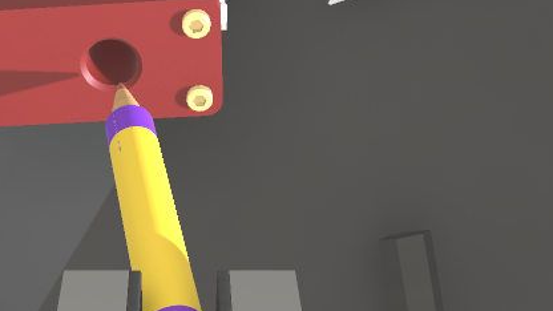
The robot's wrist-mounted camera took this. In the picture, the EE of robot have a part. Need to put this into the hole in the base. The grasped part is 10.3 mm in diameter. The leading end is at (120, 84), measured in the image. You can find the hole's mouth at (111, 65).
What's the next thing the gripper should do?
Swing the part's rear end 9 deg to the left and 2 deg away from the viewer, pivoting on its leading end. Shift the part 2 mm to the left and 1 mm toward the viewer. Then push it straight in.
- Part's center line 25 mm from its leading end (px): (134, 149)
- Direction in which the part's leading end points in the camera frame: [-0.16, -0.73, 0.67]
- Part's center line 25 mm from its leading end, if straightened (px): (114, 152)
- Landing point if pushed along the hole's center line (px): (121, 70)
